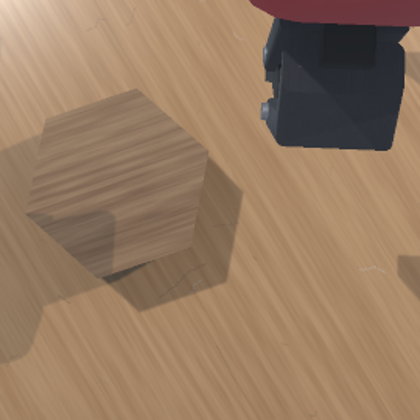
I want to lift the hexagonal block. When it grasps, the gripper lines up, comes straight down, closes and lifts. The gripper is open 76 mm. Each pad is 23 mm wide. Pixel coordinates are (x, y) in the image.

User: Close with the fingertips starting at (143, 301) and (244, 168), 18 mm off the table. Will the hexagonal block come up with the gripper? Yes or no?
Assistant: No
